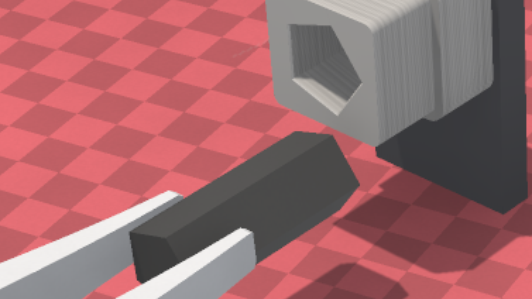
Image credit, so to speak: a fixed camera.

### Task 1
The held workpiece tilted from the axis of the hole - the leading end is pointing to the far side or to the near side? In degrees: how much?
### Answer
Near side, 1.8°

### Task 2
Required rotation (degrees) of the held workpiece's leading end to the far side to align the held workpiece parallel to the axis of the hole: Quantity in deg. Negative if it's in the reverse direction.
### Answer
+1.8

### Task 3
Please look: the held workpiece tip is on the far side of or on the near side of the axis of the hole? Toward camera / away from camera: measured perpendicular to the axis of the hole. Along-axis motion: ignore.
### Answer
Far side

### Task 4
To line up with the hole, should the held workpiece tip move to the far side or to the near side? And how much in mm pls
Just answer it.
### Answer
Near side, 6 mm

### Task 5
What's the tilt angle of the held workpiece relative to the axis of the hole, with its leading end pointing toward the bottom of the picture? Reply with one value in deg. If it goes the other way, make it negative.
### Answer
-0.1

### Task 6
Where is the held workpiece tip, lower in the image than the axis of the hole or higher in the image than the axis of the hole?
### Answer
Lower

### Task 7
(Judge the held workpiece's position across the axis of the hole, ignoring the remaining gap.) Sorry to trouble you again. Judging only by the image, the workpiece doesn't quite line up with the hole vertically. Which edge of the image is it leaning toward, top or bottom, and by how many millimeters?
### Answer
Bottom, 17 mm

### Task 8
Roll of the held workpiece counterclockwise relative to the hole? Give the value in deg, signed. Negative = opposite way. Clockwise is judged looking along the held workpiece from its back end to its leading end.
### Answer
0.0

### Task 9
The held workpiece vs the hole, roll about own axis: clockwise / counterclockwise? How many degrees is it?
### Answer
0.0°

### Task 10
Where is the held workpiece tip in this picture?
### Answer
(325, 167)

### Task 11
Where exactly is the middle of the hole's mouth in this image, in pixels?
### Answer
(321, 66)

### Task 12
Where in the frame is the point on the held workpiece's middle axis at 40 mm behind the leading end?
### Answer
(166, 267)

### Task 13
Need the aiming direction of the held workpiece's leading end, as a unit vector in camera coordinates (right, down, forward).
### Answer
[0.62, -0.44, 0.65]

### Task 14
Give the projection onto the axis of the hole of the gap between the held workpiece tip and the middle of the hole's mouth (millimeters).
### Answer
7 mm

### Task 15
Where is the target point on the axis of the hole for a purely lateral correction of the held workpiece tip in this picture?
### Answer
(295, 81)

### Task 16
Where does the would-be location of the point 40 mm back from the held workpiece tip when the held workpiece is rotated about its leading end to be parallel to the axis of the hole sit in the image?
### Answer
(169, 265)

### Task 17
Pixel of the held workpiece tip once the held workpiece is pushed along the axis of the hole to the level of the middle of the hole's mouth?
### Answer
(351, 151)
